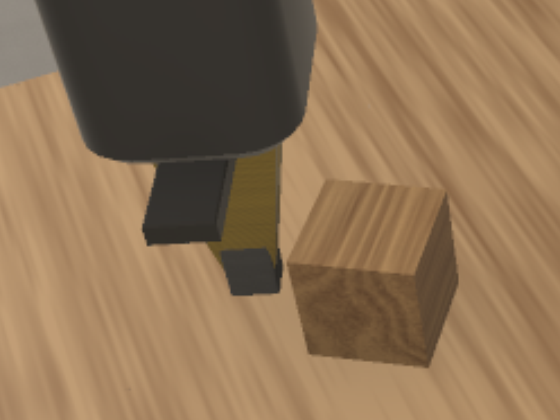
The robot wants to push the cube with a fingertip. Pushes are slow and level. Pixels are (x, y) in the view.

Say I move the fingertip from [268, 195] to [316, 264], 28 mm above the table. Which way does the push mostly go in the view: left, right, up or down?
down

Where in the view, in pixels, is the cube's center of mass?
[377, 272]

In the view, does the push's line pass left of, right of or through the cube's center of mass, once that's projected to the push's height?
Left of it

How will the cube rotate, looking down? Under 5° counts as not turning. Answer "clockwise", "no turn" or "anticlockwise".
anticlockwise
